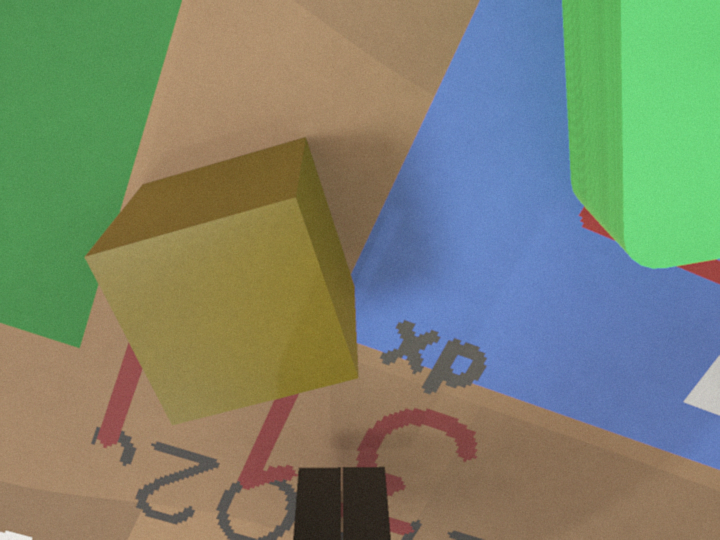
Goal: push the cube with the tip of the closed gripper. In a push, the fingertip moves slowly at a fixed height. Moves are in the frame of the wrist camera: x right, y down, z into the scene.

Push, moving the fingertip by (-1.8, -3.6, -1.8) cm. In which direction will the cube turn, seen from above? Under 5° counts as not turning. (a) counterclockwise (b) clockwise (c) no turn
b

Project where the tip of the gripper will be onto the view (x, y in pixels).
(203, 276)

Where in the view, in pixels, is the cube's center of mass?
(242, 273)

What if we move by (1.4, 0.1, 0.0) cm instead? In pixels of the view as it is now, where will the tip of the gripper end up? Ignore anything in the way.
(426, 505)

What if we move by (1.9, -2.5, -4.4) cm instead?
(528, 393)
